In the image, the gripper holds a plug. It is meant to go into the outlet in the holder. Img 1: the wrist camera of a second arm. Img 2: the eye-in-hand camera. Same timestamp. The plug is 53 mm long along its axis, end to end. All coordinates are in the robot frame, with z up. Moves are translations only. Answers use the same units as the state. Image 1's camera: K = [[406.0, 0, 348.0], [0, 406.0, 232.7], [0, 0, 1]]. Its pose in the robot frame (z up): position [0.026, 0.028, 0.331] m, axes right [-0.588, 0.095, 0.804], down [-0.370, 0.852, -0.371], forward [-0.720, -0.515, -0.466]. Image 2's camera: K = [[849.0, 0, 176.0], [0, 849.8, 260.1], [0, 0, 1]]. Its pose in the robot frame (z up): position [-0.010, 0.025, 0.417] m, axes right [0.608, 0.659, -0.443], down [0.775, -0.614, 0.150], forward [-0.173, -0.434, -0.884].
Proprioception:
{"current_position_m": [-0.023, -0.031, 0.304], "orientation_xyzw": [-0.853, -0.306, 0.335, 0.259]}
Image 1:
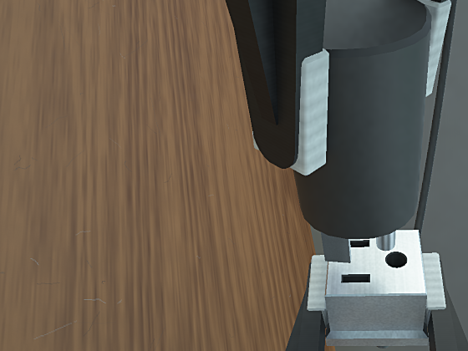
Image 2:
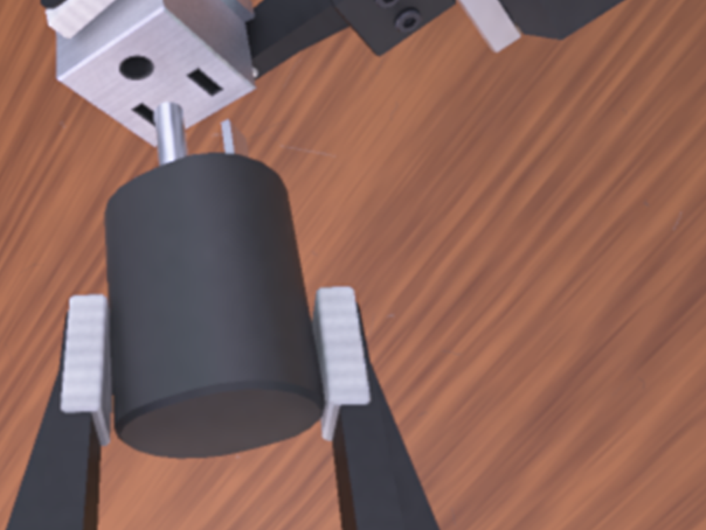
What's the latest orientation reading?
[-0.853, -0.306, 0.335, 0.259]
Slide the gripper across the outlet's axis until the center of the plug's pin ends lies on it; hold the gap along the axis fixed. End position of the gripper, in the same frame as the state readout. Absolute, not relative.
[-0.025, -0.033, 0.306]
